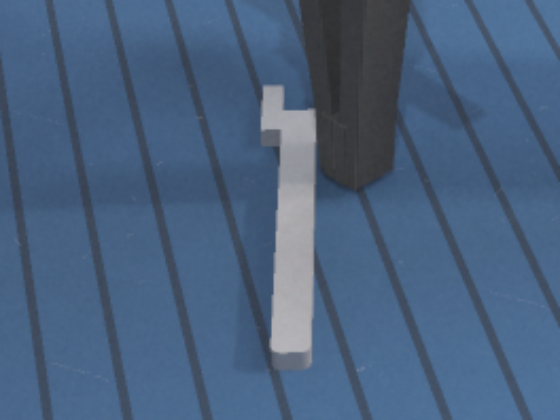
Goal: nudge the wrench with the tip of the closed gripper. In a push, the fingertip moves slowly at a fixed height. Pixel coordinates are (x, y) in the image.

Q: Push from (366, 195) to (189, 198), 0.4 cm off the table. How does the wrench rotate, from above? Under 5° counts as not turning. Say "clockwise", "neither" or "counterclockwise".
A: counterclockwise
